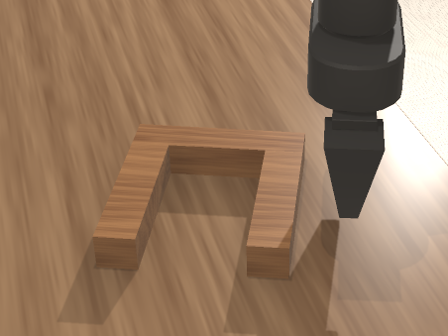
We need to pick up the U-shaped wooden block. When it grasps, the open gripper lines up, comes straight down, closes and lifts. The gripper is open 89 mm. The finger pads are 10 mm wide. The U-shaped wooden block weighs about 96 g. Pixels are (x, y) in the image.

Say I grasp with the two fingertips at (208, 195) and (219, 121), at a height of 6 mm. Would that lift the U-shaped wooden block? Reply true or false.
true
